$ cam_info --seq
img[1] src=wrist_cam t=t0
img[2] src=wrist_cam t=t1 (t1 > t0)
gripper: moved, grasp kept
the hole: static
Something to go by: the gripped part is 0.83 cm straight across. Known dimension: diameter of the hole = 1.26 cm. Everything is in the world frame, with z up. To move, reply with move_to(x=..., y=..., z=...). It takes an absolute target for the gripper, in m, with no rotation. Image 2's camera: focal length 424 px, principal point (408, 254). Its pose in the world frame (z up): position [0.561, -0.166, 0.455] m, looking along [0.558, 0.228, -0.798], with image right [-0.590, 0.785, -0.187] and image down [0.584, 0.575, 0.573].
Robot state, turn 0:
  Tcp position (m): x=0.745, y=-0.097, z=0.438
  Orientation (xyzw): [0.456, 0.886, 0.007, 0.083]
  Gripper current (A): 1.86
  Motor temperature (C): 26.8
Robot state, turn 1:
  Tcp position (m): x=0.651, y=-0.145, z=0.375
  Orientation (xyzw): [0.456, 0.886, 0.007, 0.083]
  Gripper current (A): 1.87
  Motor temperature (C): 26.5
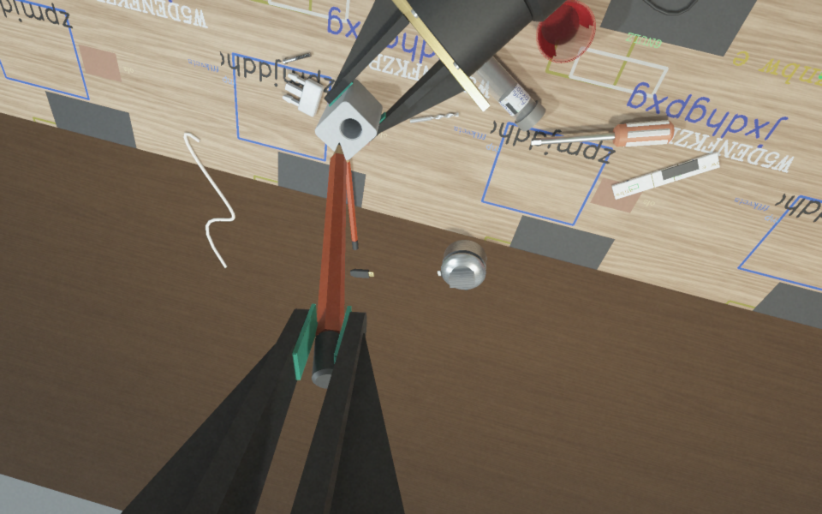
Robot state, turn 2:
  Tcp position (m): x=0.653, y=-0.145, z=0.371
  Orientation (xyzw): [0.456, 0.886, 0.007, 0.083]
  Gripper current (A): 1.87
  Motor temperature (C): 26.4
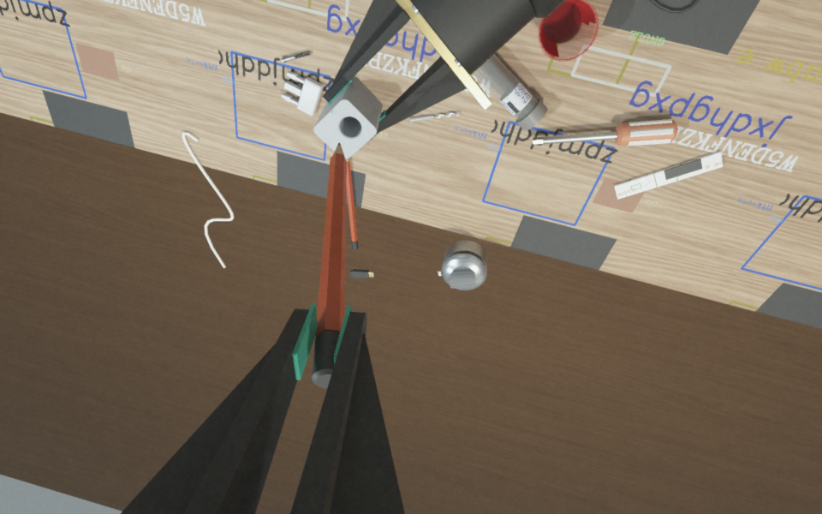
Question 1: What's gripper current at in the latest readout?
1.87 A
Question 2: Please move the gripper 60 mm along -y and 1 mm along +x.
move_to(x=0.654, y=-0.205, z=0.371)
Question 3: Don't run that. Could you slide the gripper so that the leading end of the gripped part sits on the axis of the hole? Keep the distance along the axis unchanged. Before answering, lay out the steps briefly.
Now at x=0.653, y=-0.145, z=0.371
Move by x=-0.001, y=0.003, z=0.000
x: 0.653 - 0.001 = 0.652
y: -0.145 + 0.003 = -0.142
z: 0.371 + 0.000 = 0.371
=> move_to(x=0.652, y=-0.142, z=0.371)
